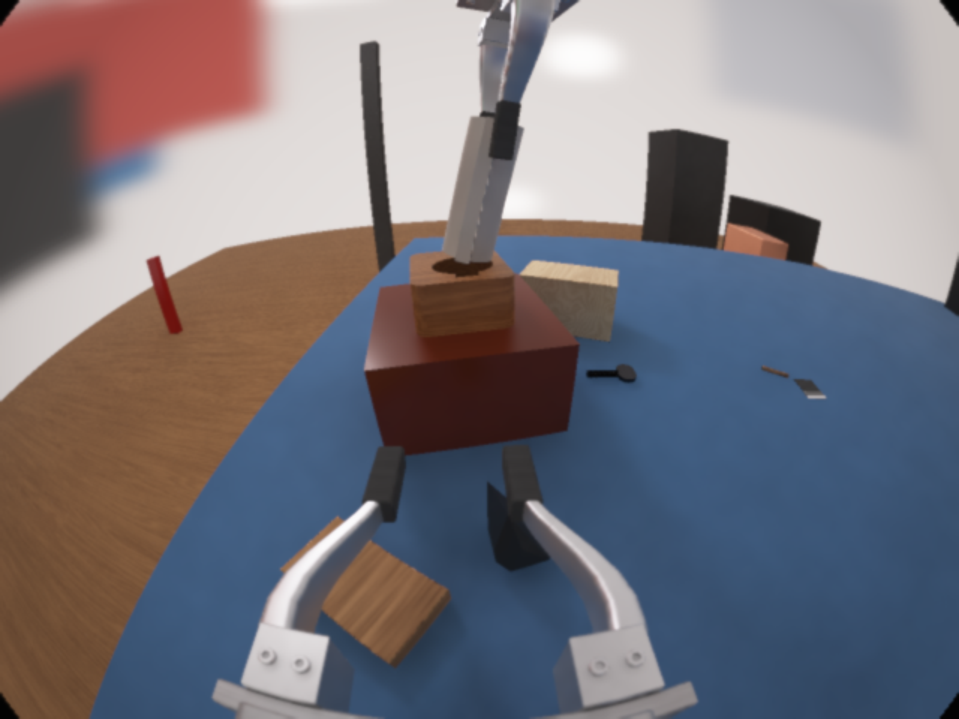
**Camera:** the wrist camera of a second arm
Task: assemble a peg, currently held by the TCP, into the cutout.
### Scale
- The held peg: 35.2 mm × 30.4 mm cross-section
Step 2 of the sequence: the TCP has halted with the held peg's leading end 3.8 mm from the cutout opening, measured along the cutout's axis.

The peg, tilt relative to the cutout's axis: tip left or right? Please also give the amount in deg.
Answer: 14 degrees left
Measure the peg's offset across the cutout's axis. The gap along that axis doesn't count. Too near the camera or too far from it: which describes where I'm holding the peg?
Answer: Too far from it.
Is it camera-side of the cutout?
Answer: No.
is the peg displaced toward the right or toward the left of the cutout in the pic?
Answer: toward the right
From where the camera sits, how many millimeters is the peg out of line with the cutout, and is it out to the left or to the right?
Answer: 3.2 mm, to the right
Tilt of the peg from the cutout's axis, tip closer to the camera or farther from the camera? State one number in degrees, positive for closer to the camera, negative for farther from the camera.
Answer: -2
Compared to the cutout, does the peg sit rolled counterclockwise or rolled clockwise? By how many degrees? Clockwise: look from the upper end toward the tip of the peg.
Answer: 17 degrees clockwise
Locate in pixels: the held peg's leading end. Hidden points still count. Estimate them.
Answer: [467, 253]
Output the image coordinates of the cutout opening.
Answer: [462, 264]
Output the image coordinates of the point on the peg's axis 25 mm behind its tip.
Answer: [476, 213]
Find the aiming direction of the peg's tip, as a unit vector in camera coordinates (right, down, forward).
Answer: [-0.21, 0.82, 0.53]
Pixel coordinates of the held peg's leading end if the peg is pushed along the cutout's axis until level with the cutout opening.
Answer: [467, 259]
